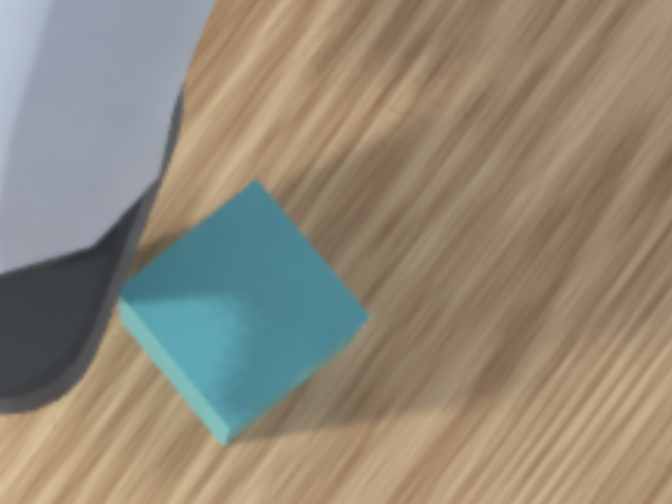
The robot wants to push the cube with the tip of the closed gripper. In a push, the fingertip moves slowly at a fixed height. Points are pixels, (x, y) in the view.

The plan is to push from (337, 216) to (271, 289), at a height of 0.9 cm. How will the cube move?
It slides along with almost no turn.
